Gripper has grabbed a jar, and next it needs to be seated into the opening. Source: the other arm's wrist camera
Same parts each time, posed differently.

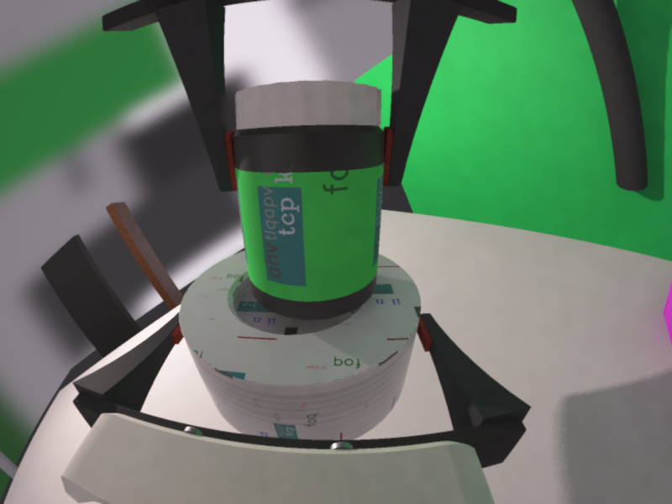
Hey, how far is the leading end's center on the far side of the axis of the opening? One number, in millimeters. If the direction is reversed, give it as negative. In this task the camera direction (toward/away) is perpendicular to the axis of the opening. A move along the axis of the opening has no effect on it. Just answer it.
-1.1
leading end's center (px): x=313, y=283
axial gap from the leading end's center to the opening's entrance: 2.2 mm

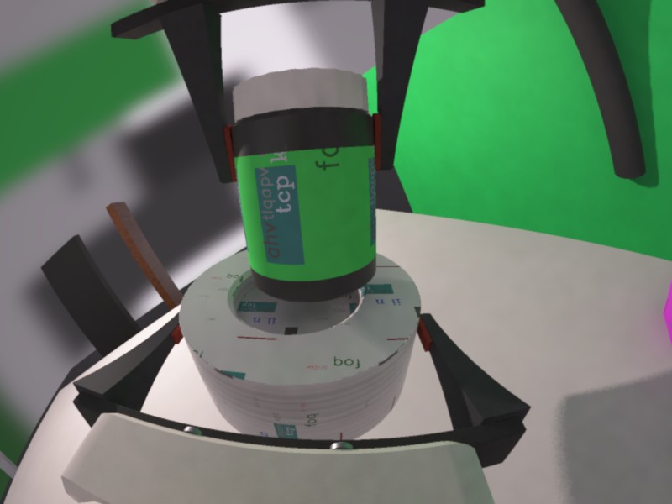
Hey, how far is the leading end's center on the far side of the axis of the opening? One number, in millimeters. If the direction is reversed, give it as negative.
1.9
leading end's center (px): x=314, y=272
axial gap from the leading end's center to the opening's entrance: 5.8 mm

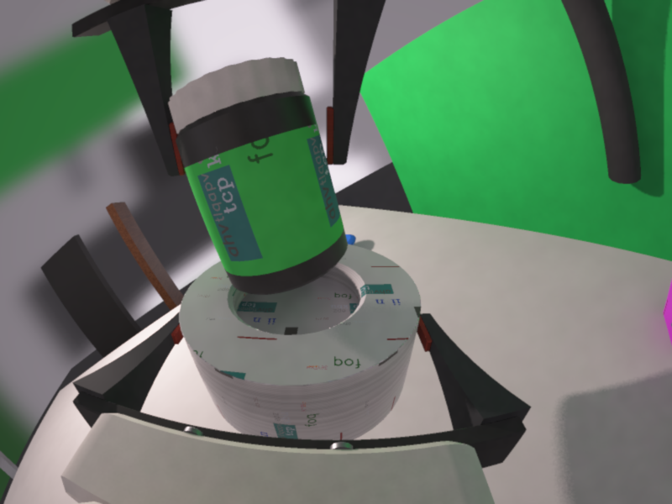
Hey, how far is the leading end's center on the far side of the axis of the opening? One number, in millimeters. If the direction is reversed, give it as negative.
5.0
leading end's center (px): x=288, y=261
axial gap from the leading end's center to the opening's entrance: 10.3 mm

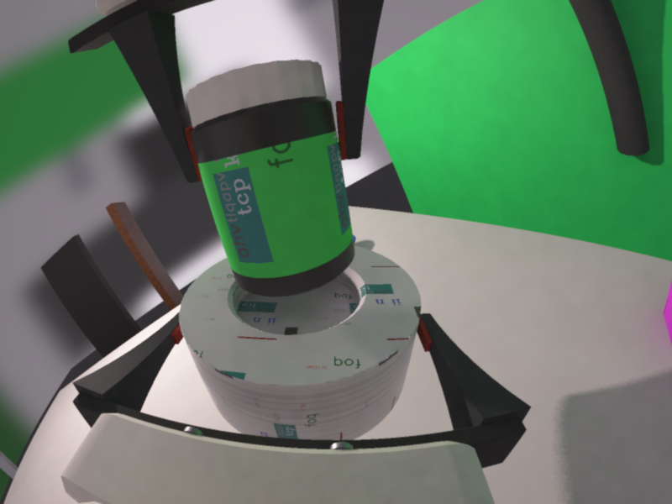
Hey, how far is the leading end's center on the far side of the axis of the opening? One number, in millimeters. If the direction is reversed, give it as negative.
4.9
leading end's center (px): x=294, y=263
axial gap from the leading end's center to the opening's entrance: 9.2 mm

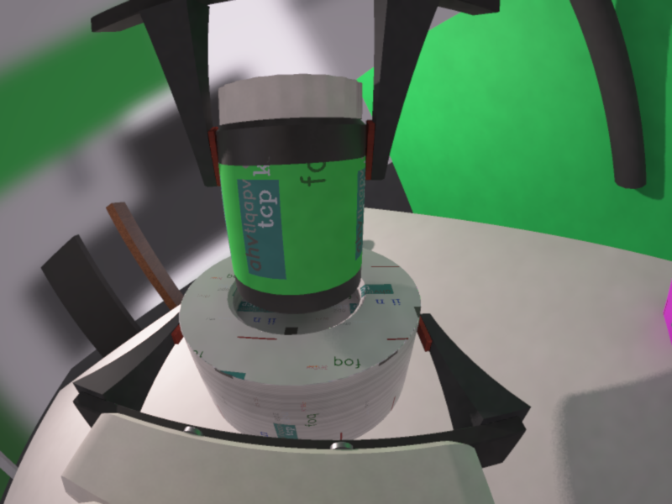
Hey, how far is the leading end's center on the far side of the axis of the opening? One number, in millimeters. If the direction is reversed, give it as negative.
0.0
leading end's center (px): x=298, y=279
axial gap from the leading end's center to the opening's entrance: 4.3 mm

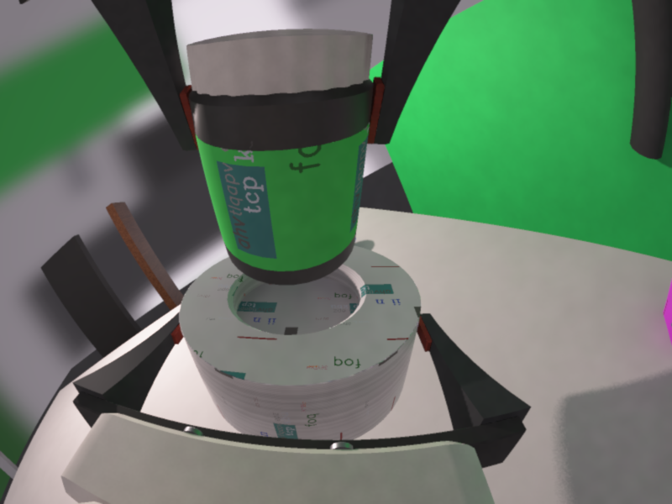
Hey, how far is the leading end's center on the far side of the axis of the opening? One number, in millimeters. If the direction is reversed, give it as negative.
3.7
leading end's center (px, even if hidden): x=290, y=236
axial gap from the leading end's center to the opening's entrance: 21.9 mm

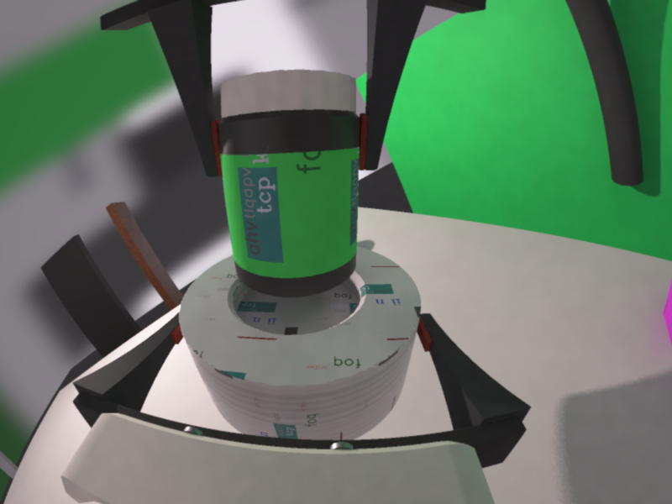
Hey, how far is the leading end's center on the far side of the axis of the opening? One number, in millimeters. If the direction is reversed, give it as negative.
6.6
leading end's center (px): x=296, y=266
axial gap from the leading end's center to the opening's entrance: 6.9 mm
